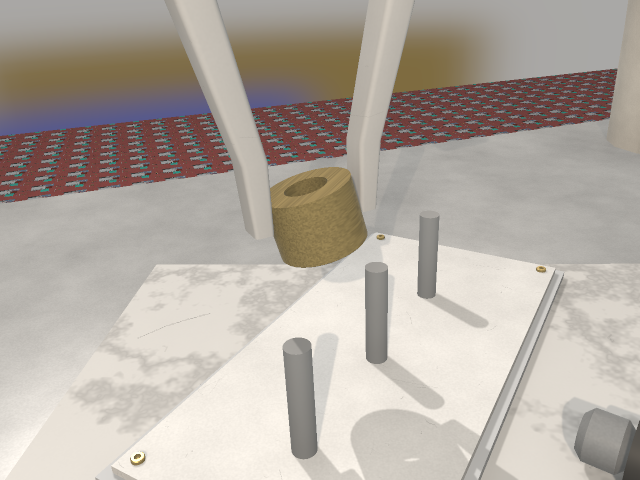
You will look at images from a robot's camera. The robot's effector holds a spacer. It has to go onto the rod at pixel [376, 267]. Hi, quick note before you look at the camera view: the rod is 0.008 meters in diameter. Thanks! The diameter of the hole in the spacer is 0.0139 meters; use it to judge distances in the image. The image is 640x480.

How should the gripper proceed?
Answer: Swing the spacer's tail end 14.1 degrees right, pivoting on its leading end. Move the spacer 17.0 mm right and 9.1 mm away from the camera. Then push it straight on.
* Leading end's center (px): x=324, y=244
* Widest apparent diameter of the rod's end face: 23 px
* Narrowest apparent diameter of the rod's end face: 11 px
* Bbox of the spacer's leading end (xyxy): [281, 222, 367, 268]
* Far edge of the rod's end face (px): x=375, y=261
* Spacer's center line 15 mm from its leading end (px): x=310, y=202
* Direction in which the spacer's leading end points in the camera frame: [0.28, 0.87, 0.41]
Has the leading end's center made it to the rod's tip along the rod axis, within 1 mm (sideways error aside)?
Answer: No
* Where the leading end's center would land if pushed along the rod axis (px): x=326, y=281
